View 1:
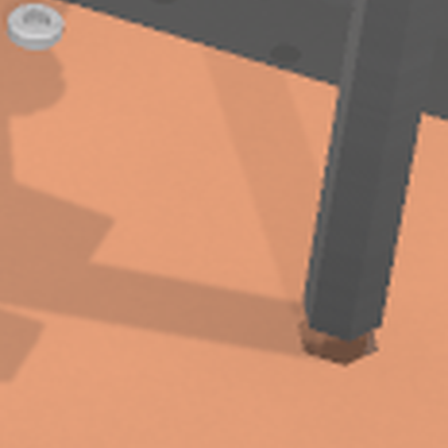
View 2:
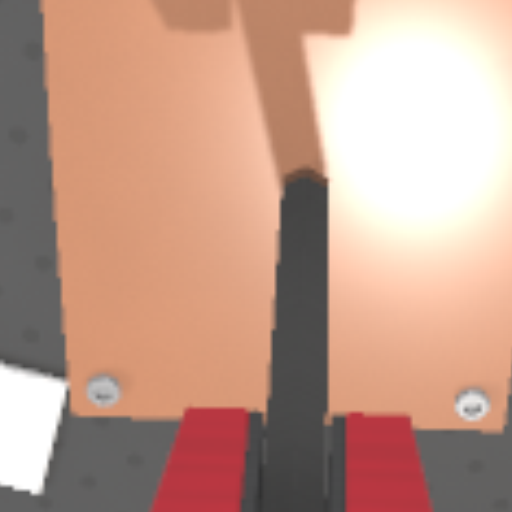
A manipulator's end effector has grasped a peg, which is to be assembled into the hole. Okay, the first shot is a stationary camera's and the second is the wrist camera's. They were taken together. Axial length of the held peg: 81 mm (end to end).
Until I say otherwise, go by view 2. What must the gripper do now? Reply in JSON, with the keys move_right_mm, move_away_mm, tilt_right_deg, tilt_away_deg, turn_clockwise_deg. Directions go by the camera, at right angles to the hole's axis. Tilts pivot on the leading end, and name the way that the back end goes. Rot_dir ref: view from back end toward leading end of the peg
{"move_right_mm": 0.0, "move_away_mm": 0.0, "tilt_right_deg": 0, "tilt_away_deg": 0, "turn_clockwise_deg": 0}

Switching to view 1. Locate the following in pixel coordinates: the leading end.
(341, 313)

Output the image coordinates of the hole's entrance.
(337, 336)

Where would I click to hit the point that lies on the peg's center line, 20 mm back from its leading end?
(372, 141)

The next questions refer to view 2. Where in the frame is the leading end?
(304, 199)

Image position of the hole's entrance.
(305, 189)

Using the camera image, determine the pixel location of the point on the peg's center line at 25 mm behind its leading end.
(301, 295)

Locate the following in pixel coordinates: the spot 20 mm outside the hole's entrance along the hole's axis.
(301, 262)

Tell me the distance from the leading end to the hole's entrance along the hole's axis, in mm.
2.8

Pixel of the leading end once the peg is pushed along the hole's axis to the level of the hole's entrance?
(305, 189)

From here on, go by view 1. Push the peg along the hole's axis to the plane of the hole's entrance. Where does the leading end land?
(337, 336)
